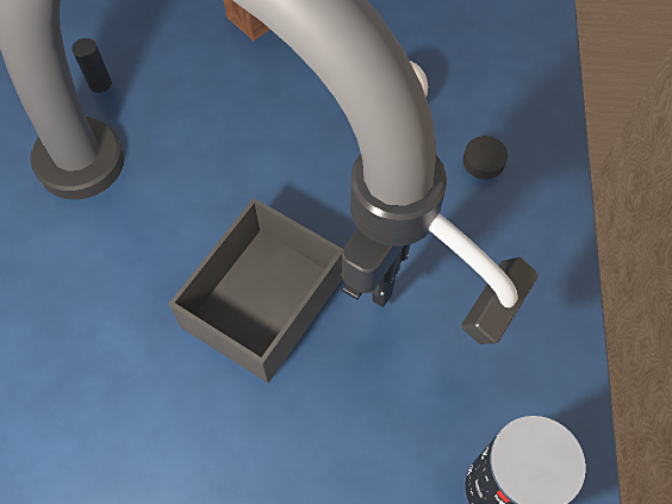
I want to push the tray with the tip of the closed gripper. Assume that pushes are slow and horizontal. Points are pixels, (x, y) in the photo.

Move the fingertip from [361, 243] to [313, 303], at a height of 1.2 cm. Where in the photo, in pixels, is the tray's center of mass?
[261, 292]

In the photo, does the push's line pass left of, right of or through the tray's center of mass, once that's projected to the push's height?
Right of it

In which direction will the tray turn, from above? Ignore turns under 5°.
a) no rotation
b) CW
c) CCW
b
